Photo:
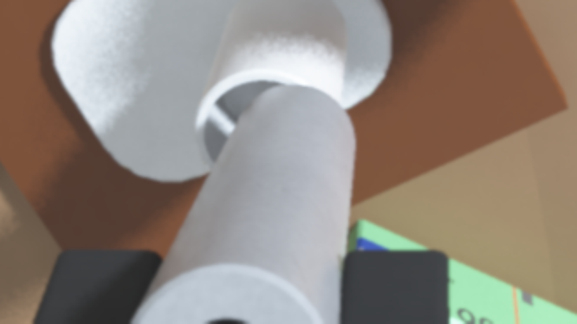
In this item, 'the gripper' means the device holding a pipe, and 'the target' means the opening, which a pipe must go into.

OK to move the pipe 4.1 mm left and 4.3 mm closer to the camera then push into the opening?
No. That move goes the wrong way. Swing the pipe's rear end 17.5° farther from the camera, pivoting on its leading end. Move the pipe 4.1 mm left and 4.3 mm farther from the camera. Then guide it straight in.
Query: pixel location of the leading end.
[293, 144]
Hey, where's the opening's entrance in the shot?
[264, 134]
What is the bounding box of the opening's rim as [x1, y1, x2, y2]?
[203, 80, 325, 188]
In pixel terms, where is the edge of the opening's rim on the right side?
[324, 145]
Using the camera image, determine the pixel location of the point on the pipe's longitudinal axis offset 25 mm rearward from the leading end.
[278, 197]
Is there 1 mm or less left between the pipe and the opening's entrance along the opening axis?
No
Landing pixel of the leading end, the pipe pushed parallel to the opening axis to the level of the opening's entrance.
[299, 112]
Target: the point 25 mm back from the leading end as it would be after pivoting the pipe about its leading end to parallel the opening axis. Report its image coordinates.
[272, 261]
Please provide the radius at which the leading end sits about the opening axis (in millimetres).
6.0
